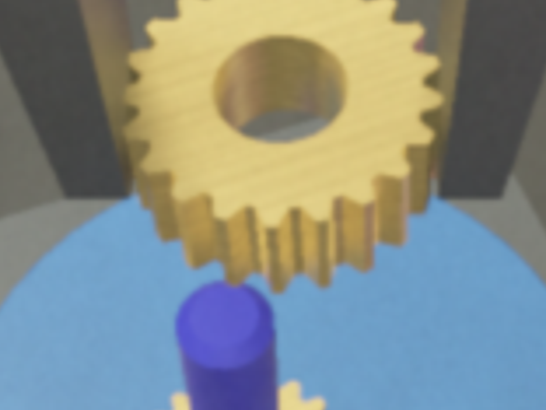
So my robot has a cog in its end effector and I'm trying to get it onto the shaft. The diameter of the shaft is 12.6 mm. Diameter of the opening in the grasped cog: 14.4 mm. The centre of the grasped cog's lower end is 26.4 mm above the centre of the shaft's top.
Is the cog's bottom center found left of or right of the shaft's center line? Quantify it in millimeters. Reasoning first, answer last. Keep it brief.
Bottom at (286, 161), shaft at (224, 315)
Gap along the axis ≈ 26.4 mm
Pushed straight on, it lands at (291, 279)
Its miss has a component of 69.7 px right
Scale that way ≈ 7.99 px/mm
Offset = 69.7 / 7.99 = 8.7 mm
Answer: right, 8.7 mm
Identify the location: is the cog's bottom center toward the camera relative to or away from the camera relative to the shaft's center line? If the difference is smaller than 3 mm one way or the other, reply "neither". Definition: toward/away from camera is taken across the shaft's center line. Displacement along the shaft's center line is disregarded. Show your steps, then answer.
Bottom at (286, 161), shaft at (224, 315)
Gap along the axis ≈ 26.4 mm
Pushed straight on, it lands at (291, 279)
Its miss has a component of 29.9 px away from the camera
Scale that way ≈ 7.0 px/mm
Offset = 29.9 / 7.0 = 4.3 mm
Answer: away
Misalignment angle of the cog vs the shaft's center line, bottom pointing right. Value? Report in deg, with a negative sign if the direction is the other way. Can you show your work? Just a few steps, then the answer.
Bottom at (286, 161)
10 mm back along its center line: (282, 107)
If it were straight, that would be at (284, 107)
The difference has a component of 2.1 px left
At about 9.39 px/mm, that's 2.1 / 9.39 = 0.2 mm
Its back end leans asin(0.2 / 10) = 1° that way, so its bottom points right
Answer: +1
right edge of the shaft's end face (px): (258, 312)
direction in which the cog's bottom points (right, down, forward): [0.02, 0.59, 0.81]
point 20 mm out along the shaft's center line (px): (213, 230)
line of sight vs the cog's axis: 35°
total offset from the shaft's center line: 9.7 mm
